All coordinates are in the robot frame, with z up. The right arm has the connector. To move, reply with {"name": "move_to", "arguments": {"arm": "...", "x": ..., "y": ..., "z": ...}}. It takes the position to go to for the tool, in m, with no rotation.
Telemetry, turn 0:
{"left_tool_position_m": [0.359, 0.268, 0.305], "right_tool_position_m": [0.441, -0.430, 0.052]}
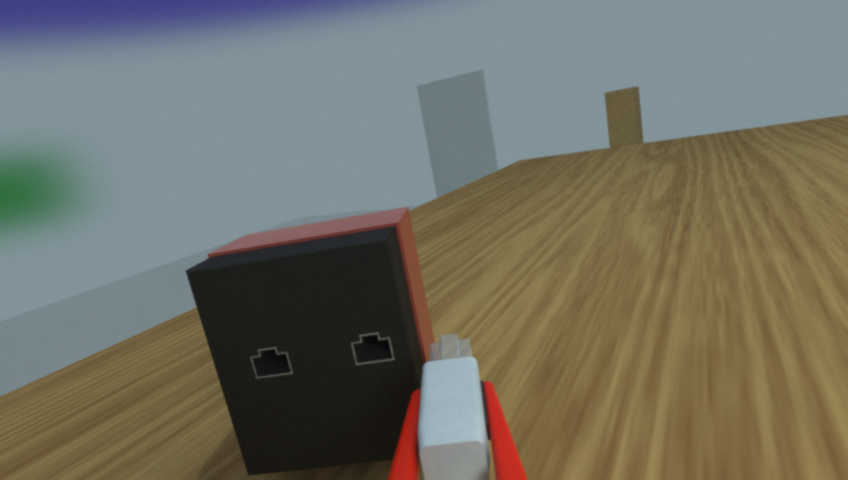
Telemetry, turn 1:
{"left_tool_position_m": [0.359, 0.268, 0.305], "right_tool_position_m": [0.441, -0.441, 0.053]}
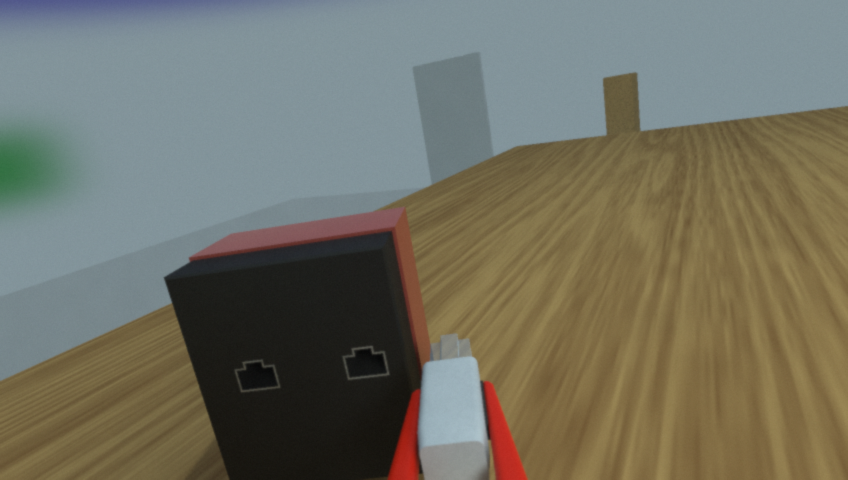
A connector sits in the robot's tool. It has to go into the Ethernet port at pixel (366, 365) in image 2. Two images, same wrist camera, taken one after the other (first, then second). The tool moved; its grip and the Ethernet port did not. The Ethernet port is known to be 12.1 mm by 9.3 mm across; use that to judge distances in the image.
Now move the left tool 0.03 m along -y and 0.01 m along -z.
{"name": "move_to", "arguments": {"arm": "left", "x": 0.359, "y": 0.238, "z": 0.295}}

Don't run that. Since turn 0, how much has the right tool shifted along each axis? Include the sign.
[0.000, -0.011, 0.001]

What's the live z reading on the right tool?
0.053 m
